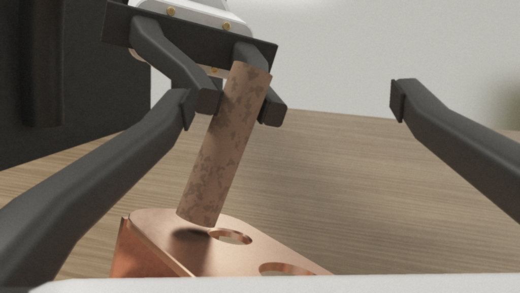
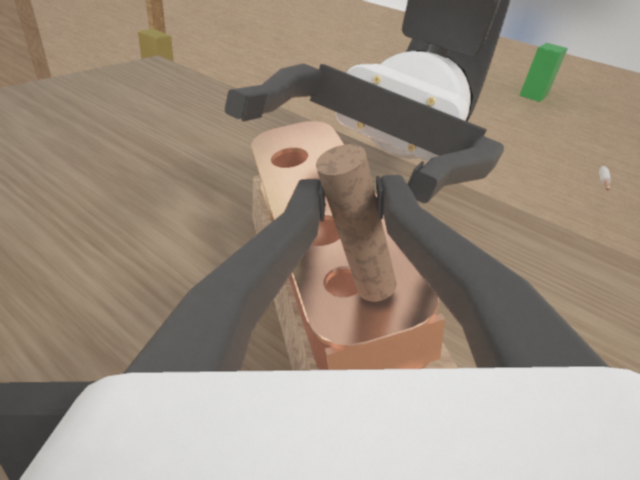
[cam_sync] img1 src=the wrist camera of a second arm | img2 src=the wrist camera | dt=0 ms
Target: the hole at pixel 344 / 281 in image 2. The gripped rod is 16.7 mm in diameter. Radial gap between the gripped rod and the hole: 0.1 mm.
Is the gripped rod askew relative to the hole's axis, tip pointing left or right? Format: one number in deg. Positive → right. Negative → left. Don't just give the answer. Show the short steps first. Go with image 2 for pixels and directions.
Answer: Tip at [376, 285]
50 mm back along its center line: [350, 193]
If it were straight, that would be at [372, 188]
The difference has a component of 22.8 px left
At about 2.91 px/mm, that's 22.8 / 2.91 = 7.8 mm
Its rear end leans asin(7.8 / 50) = 9° that way, so its tip points right
Answer: 9
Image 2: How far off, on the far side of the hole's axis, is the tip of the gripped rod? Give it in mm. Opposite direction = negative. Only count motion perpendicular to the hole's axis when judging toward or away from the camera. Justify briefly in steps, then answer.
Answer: Image 2: tip at [376, 285], hole at [344, 281]
Image 1: tip at [195, 219], hole at [229, 235]
Let g be the gap along the axis, d the offset away from image 2's camera, and s the offset to the right in image 2
s ≈ 13.5 mm
In image 2 it looks -3.2 mm out along the axis: 0.68 g + 0.73 d - 0.04 s = -3.2
In image 1 it looks 3.2 mm out along the axis: 0.95 g - 0.27 d - 0.12 s = 3.2
Solving: g = 3.2 mm, d = -6.6 mm
Answer: -6.6
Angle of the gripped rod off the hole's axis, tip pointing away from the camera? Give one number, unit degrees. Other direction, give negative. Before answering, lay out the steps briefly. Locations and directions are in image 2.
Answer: Tip at [376, 285]
50 mm back along its center line: [350, 193]
If it were straight, that would be at [372, 188]
The difference has a component of 1.7 px closer to the camera
At about 1.71 px/mm, that's 1.7 / 1.71 = 1.0 mm
Its rear end leans asin(1.0 / 50) = 1° that way, so its tip points farther from the camera
Answer: 1
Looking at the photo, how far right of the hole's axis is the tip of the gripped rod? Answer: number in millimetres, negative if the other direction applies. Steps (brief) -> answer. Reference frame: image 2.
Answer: Tip at [376, 285], hole at [344, 281]
Gap along the axis ≈ 3.2 mm
Pushed straight in, it lands at [376, 290]
Its miss has a component of 31.5 px right
Scale that way ≈ 2.33 px/mm
Offset = 31.5 / 2.33 = 13.5 mm
Answer: 13.5
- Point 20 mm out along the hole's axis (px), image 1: [241, 188]
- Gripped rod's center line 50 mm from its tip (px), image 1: [240, 103]
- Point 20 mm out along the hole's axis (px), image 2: [340, 248]
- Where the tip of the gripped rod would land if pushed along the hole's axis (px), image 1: [193, 227]
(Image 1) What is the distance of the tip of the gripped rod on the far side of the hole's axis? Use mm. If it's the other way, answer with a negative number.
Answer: 1.2
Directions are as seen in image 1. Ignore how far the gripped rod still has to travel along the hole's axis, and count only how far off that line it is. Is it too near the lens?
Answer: No
